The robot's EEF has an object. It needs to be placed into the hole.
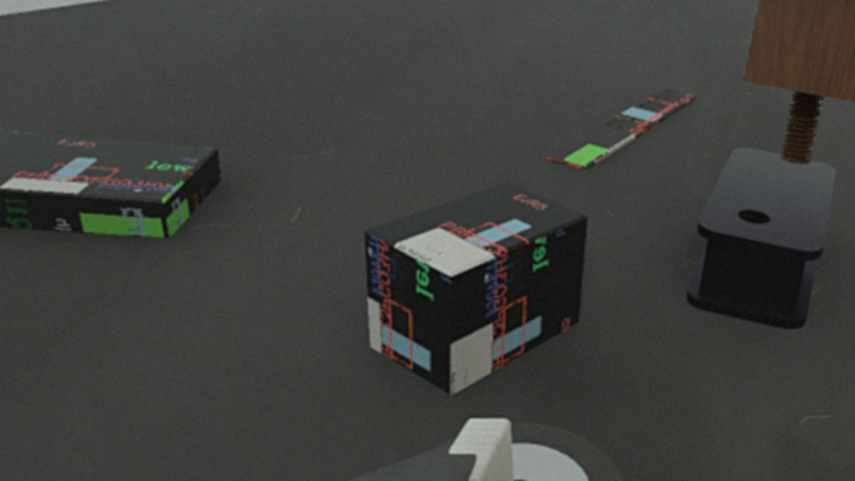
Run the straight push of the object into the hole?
No. Tilt the object's rear end 3° toward the viewer, pivoting on its leading end. Shift the object 7.4 mm to the left and 2.1 mm toward the viewer. Then slide it straight in.
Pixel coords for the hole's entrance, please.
(754, 216)
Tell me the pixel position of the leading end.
(795, 159)
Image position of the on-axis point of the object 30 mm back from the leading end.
(819, 38)
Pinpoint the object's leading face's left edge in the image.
(780, 156)
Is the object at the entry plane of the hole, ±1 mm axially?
no
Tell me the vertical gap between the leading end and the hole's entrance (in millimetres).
16.6 mm
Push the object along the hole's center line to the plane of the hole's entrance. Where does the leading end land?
(782, 219)
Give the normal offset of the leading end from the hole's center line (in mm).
7.7 mm
